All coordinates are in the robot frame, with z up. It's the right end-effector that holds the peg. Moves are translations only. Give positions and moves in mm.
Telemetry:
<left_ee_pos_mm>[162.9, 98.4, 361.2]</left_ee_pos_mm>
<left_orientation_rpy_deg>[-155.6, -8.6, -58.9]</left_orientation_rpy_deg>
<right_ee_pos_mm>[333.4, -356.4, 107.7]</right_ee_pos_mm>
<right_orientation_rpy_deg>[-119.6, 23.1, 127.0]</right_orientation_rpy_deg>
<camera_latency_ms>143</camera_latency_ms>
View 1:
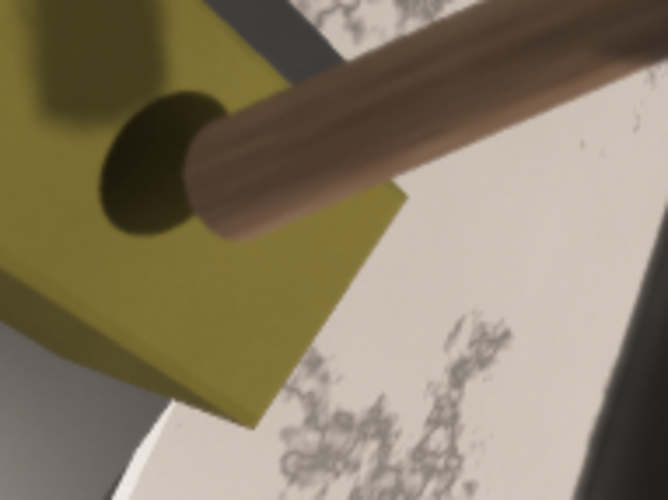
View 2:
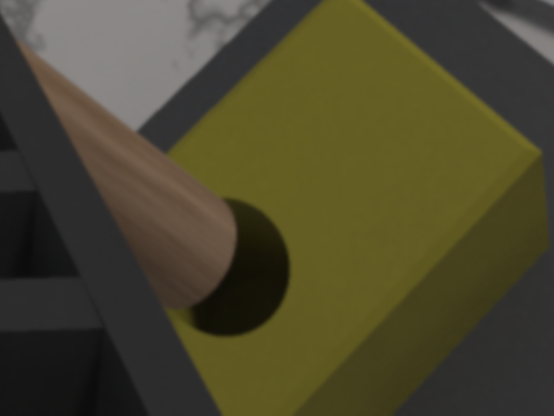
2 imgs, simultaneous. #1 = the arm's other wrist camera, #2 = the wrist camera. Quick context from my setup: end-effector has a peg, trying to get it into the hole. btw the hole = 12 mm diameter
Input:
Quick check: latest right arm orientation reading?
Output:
[-119.6, 23.1, 127.0]

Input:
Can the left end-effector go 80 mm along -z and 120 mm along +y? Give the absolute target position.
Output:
[162.9, 218.4, 281.2]
